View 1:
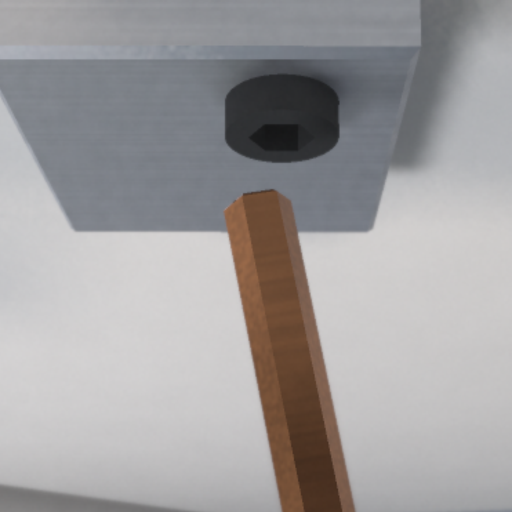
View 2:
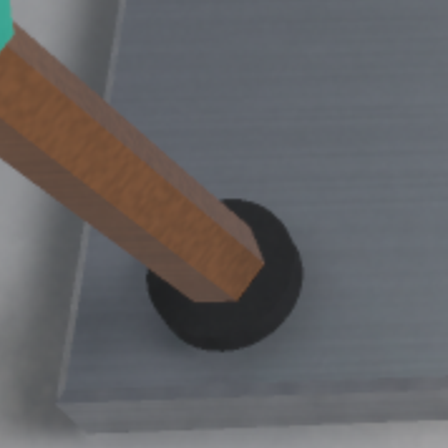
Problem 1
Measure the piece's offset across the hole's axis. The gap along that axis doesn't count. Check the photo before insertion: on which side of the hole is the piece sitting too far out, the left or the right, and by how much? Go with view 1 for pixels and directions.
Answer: The left, 3.6 mm

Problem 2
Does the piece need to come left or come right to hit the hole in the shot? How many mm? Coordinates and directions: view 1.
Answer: Right, 3.6 mm

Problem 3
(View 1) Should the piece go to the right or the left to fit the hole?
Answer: It should go to the right.

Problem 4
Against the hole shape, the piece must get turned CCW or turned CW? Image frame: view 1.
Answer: CCW

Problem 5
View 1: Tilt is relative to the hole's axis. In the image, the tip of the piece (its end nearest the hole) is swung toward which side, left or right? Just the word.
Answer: left

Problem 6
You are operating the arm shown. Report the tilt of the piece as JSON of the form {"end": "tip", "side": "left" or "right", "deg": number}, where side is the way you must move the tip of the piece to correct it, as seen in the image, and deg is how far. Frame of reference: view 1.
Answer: {"end": "tip", "side": "right", "deg": 11}

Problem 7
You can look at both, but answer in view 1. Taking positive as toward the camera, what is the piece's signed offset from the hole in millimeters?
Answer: +4.4 mm

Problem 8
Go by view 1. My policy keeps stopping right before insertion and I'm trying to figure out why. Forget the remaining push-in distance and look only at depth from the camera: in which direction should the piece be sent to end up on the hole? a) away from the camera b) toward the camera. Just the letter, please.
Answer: a

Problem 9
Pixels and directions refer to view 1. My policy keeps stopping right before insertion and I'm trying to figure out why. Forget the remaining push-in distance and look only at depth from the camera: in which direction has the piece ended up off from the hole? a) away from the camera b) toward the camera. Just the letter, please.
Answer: b
